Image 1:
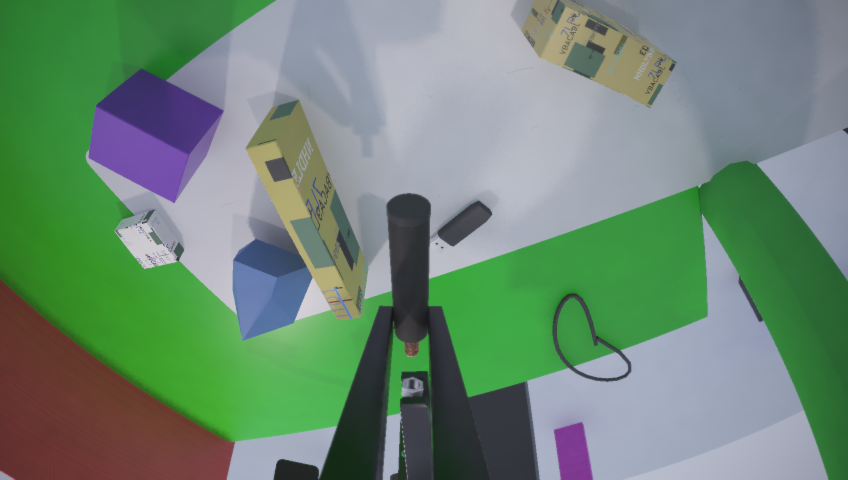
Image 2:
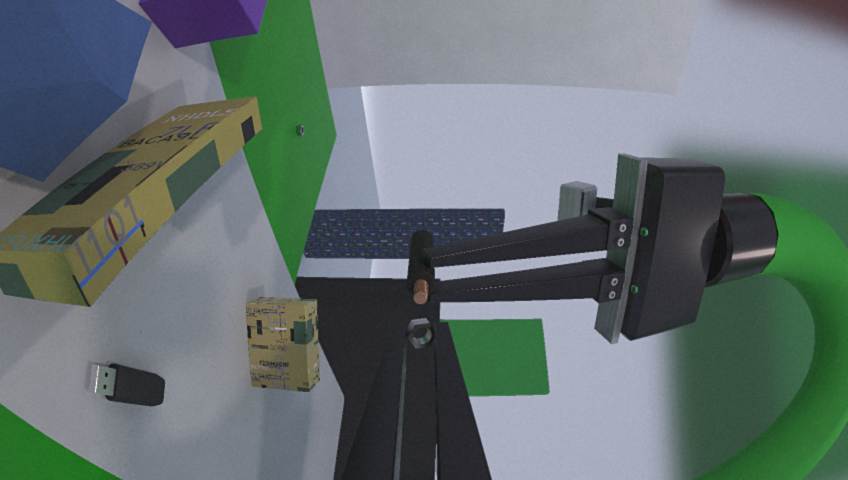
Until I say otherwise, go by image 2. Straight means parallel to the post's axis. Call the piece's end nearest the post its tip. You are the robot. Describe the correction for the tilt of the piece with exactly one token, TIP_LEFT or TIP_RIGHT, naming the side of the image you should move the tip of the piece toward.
TIP_RIGHT
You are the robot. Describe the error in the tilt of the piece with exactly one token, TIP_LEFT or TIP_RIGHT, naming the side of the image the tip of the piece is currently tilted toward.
TIP_LEFT
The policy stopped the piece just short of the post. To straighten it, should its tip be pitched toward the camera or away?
Its tip should be pitched toward the camera.
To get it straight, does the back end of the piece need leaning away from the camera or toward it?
Away from the camera
